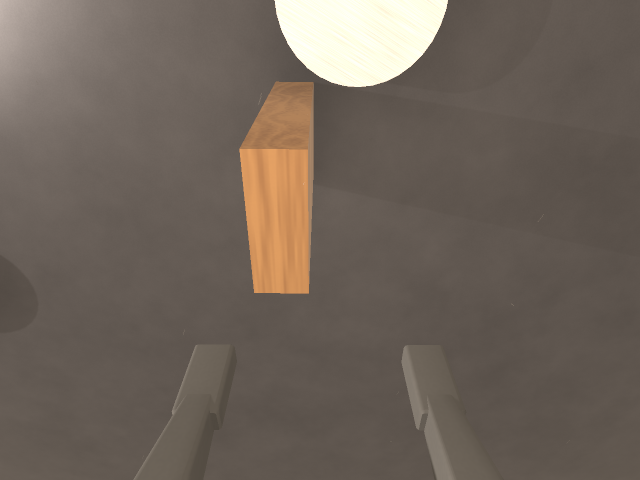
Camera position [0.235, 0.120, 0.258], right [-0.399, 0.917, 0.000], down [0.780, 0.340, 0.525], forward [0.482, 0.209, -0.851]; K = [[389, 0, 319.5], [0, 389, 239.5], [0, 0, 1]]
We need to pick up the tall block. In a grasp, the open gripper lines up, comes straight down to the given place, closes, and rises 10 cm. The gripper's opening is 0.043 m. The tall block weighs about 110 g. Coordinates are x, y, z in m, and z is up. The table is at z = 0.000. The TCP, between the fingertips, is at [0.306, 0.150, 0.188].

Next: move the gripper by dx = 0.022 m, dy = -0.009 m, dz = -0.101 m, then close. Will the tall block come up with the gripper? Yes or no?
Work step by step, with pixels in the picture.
Open fingertips: [243, 221] and [328, 221]
Their height above the table: 0.086 m
Way in: clear.
The fingers overlap it by 0.042 m from their tips.
Width at the pads: 0.023 m
Once gripped, the pads press on it head-on.
Weight: about 110 g
Center of mass: [289, 167], 0.020 m horizontally from the middle of where it's gripped
The pads can hold that.
Answer: Yes
